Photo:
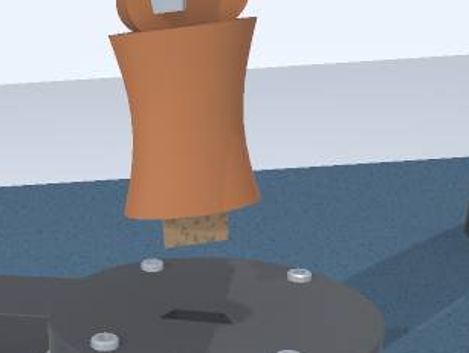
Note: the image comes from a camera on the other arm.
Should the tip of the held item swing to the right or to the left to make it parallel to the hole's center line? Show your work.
Tip at [194, 241]
50 mm back along its center line: [182, 31]
If it were straight, that would be at [203, 29]
The difference has a component of 20.5 px to the left
At about 4.41 px/mm, that's 20.5 / 4.41 = 4.6 mm
Its back end leans asin(4.6 / 50) = 5° that way, so its tip points to the right
Answer: left
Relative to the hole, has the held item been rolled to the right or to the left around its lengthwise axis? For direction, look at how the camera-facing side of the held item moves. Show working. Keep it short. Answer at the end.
Across its tip, its midline runs from [165, 245] to [223, 237]
Matched to the hole, that would run from [165, 242] to [223, 240]
So it's rolled about 23° to the right
Answer: right
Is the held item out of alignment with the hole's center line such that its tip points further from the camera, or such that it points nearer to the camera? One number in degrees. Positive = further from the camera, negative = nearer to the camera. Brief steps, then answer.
If it were straight, the held item would be seen about 73° from end-on
It's seen about 74° from end-on
Its back end leans 74 - 73 = 1° further from the camera, so its tip points nearer to the camera
Answer: -1
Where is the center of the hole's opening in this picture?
[197, 316]
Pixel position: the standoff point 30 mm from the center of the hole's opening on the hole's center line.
[202, 205]
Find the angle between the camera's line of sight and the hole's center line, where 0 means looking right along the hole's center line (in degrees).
67
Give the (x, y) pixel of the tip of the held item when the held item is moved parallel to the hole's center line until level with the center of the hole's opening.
[191, 315]
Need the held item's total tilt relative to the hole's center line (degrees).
6
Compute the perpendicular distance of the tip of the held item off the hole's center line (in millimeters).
1.7
